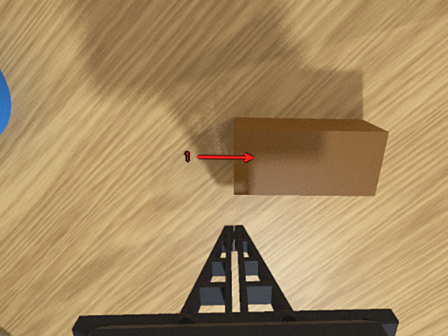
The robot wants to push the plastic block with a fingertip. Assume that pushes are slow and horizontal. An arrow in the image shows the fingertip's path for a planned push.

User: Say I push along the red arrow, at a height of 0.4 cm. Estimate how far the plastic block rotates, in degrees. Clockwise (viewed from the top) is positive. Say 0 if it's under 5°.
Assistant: 0
